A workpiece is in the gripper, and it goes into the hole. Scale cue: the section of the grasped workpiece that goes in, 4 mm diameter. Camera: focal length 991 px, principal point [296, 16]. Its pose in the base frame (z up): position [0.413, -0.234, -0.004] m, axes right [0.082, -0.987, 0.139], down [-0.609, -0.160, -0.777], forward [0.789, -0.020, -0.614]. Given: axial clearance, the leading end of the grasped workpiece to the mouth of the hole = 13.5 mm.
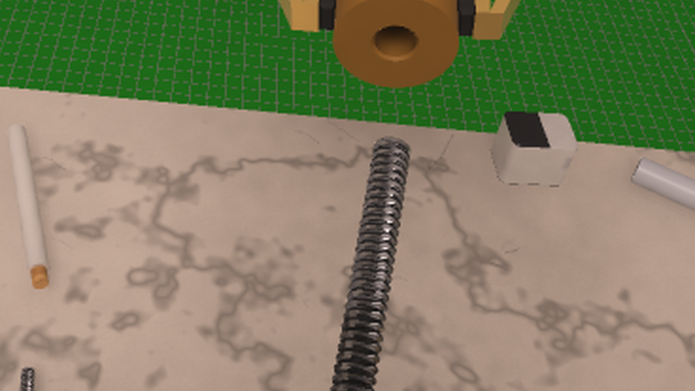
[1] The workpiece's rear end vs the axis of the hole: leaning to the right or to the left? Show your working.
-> Leading end at [392, 146]
20 mm back along its center line: [363, 327]
If it were straight, that would be at [388, 316]
The difference has a component of 25.4 px to the left
At about 11.13 px/mm, that's 25.4 / 11.13 = 2.3 mm
Its rear end leans asin(2.3 / 20) = 7° that way, so its leading end points to the right
Final answer: Left
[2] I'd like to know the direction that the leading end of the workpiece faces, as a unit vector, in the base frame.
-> [0.97, -0.09, 0.21]
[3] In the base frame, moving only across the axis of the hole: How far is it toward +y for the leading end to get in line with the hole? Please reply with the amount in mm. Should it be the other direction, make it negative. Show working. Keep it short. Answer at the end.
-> Move to the right ≈ 0.0 mm, along [-0.01, -0.98, 0.18]
Move further from the camera ≈ -2.2 mm, along [0.07, -0.18, -0.98]
y: 0.0 × -0.98 + -2.2 × -0.18 = 0.4 mm
Final answer: 0.4
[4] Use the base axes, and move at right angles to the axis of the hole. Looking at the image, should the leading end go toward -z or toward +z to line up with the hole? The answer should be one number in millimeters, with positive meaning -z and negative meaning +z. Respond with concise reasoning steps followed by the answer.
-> Move to the right ≈ 0.0 mm, along [-0.01, -0.98, 0.18]
Move further from the camera ≈ -2.2 mm, along [0.07, -0.18, -0.98]
z: 0.0 × 0.18 + -2.2 × -0.98 = 2.2 mm
Final answer: -2.2
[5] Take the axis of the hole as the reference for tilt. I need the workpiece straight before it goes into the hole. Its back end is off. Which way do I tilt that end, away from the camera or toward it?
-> Toward the camera.
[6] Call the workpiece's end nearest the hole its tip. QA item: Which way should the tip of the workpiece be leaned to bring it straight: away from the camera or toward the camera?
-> The tip should be leaned 7° away from the camera.
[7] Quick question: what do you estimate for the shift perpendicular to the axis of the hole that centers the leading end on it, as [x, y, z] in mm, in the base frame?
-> [-0.1, 0.4, 2.1]
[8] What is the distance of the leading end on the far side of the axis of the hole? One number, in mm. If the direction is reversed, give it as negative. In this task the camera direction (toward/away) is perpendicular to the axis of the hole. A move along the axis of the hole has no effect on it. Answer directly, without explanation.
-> 2.2
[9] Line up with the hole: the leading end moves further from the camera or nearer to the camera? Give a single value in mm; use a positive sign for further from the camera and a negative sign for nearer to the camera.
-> -2.2
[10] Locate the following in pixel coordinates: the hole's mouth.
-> [395, 43]
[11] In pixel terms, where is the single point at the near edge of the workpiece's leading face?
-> [392, 136]
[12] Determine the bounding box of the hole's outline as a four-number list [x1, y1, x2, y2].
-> [374, 28, 416, 58]
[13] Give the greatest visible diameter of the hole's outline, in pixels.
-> 42
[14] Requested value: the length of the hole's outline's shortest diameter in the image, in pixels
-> 31
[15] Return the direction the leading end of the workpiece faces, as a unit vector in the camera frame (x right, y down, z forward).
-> [0.20, -0.74, 0.64]
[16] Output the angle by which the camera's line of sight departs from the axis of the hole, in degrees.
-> 43
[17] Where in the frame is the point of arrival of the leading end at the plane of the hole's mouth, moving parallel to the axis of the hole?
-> [394, 57]
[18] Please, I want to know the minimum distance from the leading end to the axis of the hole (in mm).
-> 2.2
